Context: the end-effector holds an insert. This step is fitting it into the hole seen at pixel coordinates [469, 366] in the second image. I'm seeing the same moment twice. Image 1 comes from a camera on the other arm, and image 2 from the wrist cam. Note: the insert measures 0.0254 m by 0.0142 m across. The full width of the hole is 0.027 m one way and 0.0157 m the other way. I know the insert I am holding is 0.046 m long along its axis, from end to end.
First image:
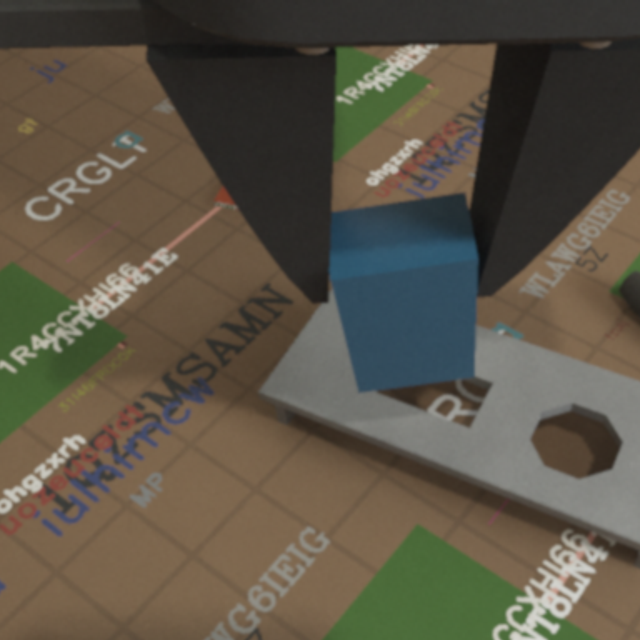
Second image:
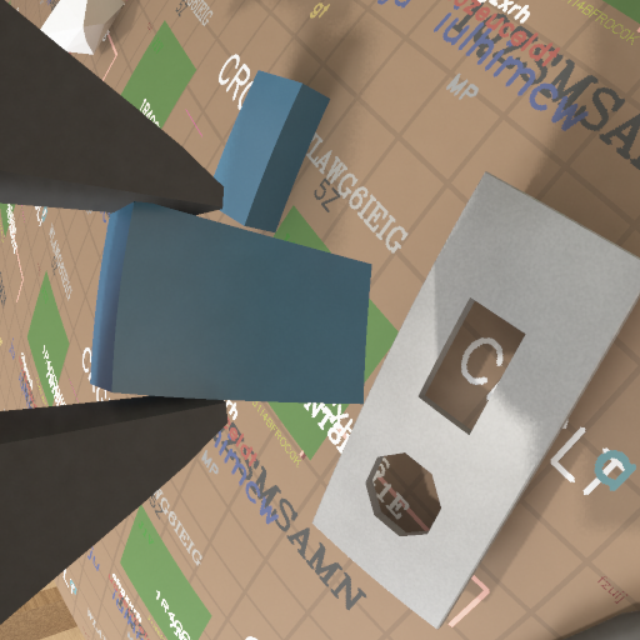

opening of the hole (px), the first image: [432, 386]
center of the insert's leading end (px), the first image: [412, 356]
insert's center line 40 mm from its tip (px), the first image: [401, 256]
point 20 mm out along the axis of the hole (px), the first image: [435, 335]
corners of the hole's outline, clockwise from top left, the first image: [397, 348], [493, 382], [469, 428], [371, 390]
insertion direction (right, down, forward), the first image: [0.03, 0.60, 0.80]
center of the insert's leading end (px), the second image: [342, 333]
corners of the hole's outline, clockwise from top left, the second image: [470, 297], [525, 333], [469, 435], [417, 396]
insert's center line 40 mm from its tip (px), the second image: [145, 302]
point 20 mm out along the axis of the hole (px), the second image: [423, 372]
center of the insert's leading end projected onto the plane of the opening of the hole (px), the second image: [419, 333]
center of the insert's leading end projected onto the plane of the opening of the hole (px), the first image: [409, 430]
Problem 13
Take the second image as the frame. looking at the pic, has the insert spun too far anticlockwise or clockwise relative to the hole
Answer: anticlockwise
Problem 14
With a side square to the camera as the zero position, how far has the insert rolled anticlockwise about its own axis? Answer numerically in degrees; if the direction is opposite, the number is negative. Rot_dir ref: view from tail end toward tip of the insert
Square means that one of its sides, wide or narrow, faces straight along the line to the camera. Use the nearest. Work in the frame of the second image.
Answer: +4.7
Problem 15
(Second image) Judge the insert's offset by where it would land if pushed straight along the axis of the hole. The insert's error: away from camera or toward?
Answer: Away from the camera.
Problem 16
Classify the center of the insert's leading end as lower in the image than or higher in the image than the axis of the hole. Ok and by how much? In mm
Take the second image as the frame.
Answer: higher, 8 mm
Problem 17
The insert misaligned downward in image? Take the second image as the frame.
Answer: No
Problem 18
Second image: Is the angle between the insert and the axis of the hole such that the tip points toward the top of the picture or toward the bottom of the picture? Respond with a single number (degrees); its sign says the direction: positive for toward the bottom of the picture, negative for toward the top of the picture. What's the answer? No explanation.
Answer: +6.4
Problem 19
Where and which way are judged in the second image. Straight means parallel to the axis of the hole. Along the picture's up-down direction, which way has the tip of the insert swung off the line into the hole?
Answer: Downward
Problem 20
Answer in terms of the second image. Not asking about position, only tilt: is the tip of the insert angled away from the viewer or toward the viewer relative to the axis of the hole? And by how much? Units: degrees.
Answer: toward, 11.9°
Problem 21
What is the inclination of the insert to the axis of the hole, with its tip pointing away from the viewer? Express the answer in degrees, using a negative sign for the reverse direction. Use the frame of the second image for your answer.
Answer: -11.9
